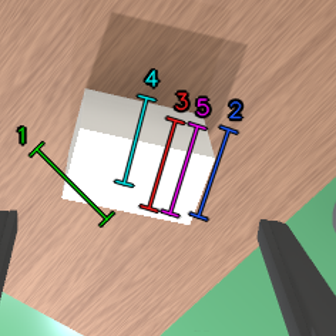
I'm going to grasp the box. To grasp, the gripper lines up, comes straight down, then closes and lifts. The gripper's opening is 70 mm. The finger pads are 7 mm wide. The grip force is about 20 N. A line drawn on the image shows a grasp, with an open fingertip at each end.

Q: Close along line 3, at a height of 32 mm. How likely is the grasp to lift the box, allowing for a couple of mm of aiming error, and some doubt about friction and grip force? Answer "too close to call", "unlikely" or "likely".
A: likely
